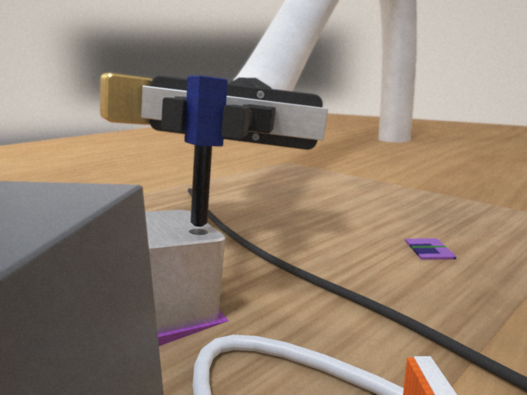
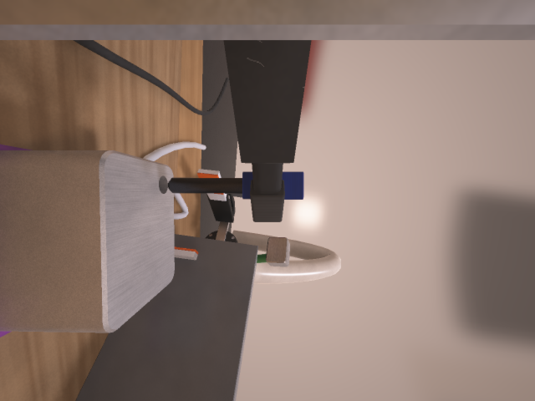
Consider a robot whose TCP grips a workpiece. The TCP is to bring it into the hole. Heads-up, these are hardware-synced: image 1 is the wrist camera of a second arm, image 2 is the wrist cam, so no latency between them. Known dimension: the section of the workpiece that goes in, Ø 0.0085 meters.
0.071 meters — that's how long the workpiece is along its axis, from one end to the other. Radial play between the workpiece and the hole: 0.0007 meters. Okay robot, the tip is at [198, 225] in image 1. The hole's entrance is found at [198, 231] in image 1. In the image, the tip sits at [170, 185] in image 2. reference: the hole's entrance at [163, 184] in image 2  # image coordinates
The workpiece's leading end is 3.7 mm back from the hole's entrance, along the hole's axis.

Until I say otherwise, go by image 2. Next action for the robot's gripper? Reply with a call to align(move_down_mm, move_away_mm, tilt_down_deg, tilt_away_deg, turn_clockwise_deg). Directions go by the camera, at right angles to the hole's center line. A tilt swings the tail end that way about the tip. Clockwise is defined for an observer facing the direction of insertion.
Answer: align(-0.3, -0.3, 0, 1, 0)
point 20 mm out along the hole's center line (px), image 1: [201, 193]
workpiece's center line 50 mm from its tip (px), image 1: [204, 124]
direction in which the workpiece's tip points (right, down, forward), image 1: [-0.09, 0.97, 0.21]
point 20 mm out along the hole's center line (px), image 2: [200, 184]
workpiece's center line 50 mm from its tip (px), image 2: [262, 186]
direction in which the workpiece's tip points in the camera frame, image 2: [-1.00, -0.01, 0.04]
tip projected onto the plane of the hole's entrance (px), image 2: [163, 185]
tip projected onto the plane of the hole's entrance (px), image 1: [198, 232]
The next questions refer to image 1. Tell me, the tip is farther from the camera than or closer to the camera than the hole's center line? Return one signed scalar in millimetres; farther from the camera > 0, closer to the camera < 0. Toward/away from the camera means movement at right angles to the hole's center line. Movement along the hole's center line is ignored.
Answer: -0.4
